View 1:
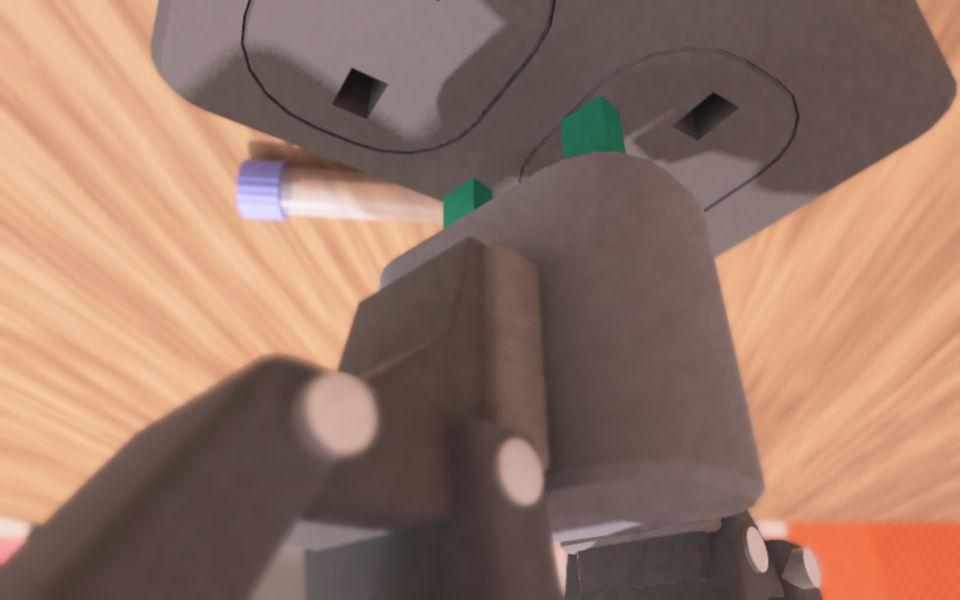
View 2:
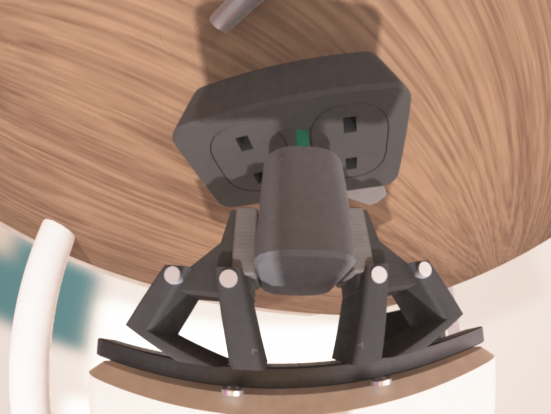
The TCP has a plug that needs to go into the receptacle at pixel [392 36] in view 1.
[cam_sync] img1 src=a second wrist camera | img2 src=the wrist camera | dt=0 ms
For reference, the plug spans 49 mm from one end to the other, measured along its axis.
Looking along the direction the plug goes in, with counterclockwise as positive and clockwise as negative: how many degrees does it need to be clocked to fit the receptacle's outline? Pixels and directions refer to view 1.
15°
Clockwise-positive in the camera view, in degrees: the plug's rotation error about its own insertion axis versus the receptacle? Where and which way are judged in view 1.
15°
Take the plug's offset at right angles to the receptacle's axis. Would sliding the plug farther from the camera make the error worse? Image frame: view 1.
Yes
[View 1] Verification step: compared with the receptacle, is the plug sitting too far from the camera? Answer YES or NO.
YES
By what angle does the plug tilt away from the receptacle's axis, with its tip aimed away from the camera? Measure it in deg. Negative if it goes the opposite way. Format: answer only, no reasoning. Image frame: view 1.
-1
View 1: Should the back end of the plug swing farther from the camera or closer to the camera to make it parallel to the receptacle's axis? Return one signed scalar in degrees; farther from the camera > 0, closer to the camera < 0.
-1
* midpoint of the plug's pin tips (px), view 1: (523, 155)
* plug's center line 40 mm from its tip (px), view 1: (541, 438)
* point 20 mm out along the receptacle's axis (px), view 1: (376, 158)
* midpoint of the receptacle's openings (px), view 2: (350, 145)
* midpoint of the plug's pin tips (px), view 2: (299, 157)
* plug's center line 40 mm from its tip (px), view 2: (300, 253)
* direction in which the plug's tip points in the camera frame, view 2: [0.05, -0.83, 0.55]
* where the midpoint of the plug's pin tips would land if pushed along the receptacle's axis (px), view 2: (298, 147)
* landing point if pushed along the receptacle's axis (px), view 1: (523, 123)
